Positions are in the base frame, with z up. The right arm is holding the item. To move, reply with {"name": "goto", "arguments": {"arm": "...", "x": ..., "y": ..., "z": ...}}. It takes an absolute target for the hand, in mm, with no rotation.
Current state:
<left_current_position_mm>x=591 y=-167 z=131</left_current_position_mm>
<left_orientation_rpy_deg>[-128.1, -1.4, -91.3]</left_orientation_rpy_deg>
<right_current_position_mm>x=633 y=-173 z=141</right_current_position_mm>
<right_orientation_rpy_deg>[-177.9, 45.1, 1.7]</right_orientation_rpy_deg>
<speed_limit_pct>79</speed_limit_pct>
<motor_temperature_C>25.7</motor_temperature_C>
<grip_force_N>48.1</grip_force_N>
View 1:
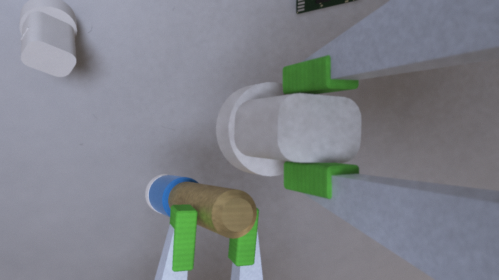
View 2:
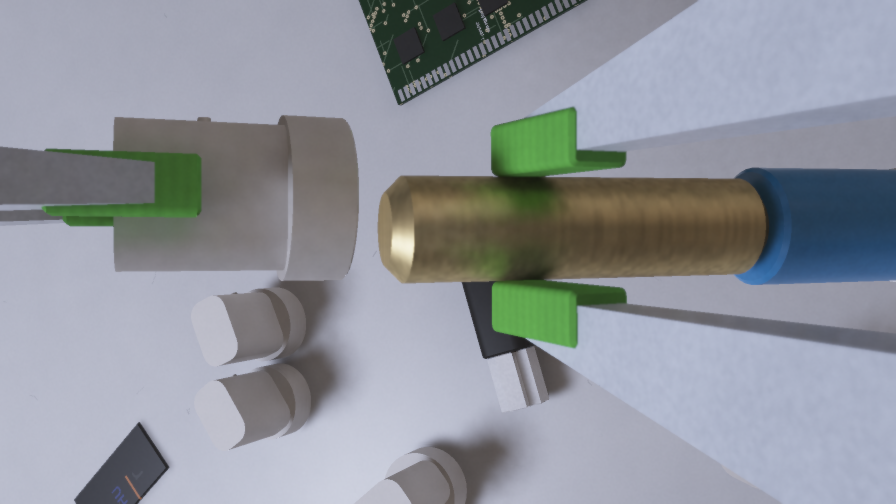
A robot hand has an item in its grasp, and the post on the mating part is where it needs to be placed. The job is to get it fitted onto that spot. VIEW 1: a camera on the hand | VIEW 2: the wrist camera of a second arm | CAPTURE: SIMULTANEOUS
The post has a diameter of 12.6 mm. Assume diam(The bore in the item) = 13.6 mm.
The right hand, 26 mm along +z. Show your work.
Now at x=633 y=-173 z=141
Move by x=0 y=0 z=26
x: 633 + 0 = 633
y: -173 + 0 = -173
z: 141 + 26 = 167
Answer: {"name": "goto", "arguments": {"arm": "right", "x": 633, "y": -173, "z": 167}}
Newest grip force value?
48.1 N
